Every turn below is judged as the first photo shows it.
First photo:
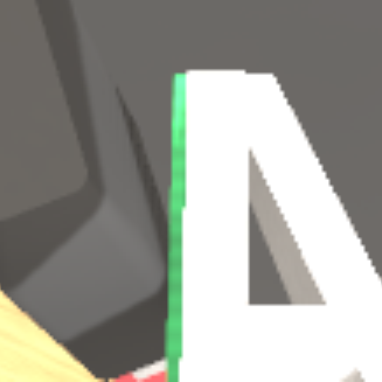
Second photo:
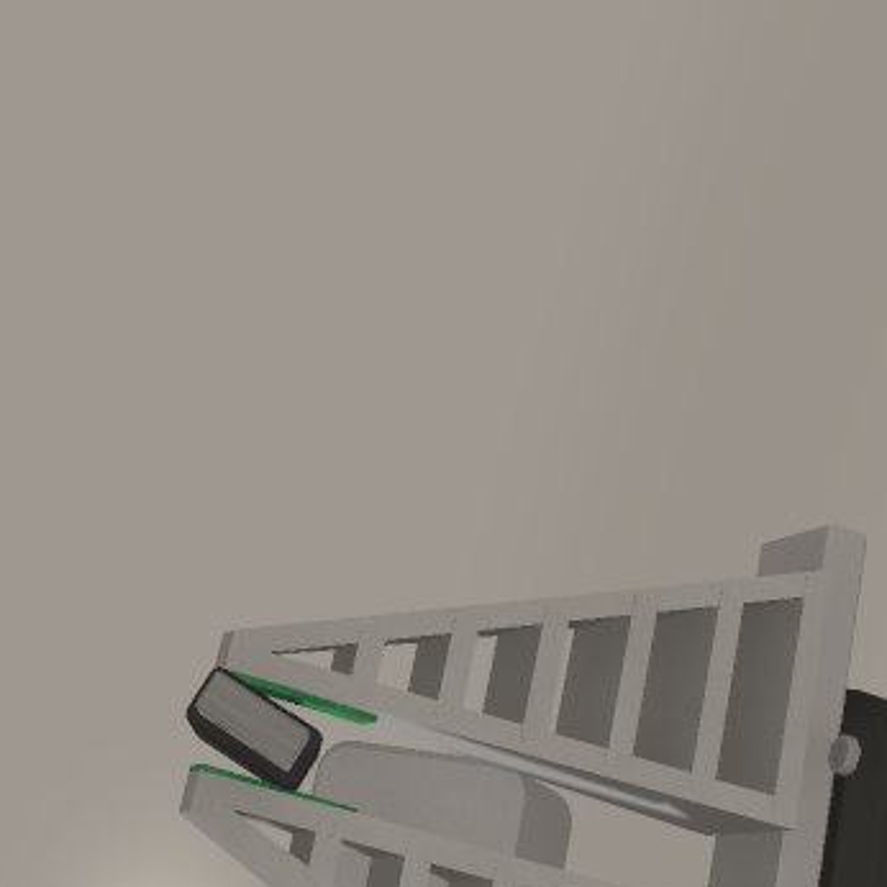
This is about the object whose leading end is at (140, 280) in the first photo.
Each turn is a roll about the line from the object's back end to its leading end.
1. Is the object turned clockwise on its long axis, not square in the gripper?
no
